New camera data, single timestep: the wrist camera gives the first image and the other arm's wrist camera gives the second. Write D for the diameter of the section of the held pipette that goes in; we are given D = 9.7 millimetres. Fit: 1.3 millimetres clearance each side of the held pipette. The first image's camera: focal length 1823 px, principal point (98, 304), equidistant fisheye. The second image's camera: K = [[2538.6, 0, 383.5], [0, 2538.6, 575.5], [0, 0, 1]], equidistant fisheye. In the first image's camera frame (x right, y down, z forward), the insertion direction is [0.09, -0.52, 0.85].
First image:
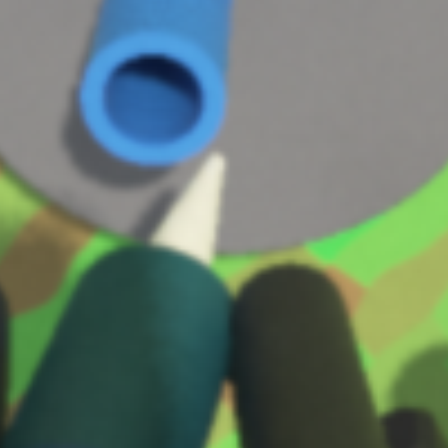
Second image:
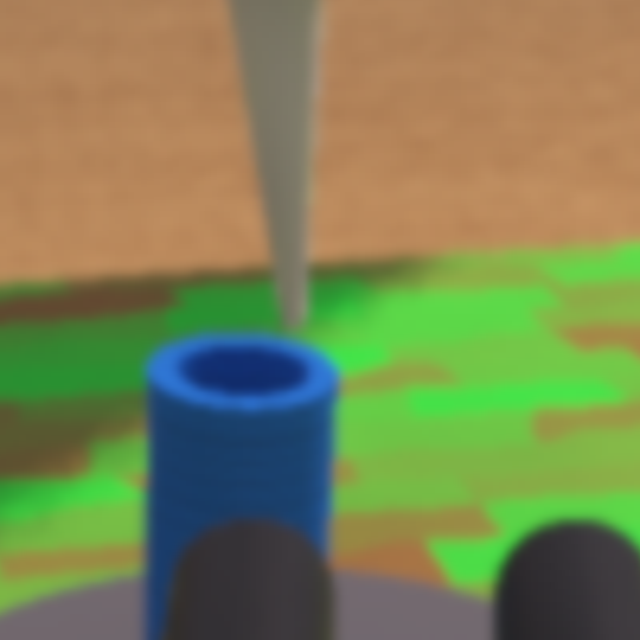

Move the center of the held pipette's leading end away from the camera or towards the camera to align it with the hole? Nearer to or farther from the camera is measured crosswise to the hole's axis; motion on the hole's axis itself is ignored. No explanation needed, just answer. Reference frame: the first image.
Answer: towards

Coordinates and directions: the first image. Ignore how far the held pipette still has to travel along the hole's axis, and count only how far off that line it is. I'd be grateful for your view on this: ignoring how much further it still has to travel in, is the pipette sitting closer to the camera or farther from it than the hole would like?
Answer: farther

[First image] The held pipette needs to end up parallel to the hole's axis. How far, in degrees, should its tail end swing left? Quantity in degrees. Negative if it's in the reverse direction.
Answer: -7

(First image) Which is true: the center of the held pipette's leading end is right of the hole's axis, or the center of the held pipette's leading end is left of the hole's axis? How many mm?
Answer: right, 8.3 mm

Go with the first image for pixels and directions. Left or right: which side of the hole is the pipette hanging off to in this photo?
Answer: right
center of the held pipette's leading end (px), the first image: (215, 162)
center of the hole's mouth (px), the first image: (153, 100)
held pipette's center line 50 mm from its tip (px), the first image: (128, 387)
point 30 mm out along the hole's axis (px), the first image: (134, 218)
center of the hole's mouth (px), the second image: (243, 370)
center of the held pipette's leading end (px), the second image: (293, 327)
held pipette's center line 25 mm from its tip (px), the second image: (278, 45)
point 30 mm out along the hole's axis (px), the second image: (256, 52)
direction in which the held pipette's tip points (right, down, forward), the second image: [0.04, 0.92, 0.38]
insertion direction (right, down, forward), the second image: [-0.06, 0.89, 0.45]
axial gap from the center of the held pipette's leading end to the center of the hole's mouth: 7.5 mm
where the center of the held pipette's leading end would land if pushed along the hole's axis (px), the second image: (290, 406)
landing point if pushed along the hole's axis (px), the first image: (217, 134)
